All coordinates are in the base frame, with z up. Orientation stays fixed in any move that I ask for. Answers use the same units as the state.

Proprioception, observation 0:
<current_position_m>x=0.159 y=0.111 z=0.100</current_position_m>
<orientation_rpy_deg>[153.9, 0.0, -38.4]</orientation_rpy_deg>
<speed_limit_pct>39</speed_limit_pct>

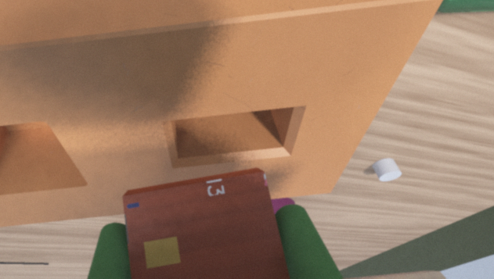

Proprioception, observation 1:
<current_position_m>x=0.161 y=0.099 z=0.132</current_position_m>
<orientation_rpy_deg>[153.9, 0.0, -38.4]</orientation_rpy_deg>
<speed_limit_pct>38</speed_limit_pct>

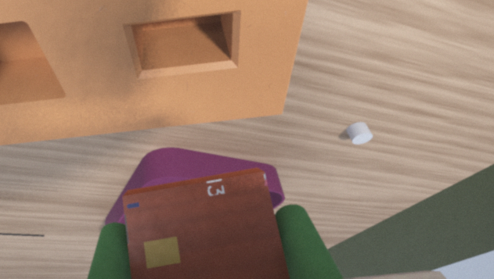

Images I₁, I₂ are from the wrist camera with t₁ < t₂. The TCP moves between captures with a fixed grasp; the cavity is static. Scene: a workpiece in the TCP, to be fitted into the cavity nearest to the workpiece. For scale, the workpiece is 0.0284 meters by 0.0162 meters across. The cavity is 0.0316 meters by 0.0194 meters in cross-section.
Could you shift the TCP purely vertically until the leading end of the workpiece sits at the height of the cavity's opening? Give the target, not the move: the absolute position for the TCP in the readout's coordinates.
x=0.161 y=0.099 z=0.086
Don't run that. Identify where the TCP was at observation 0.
x=0.159 y=0.111 z=0.100
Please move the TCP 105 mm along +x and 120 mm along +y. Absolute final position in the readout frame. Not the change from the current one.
x=0.266 y=0.219 z=0.132
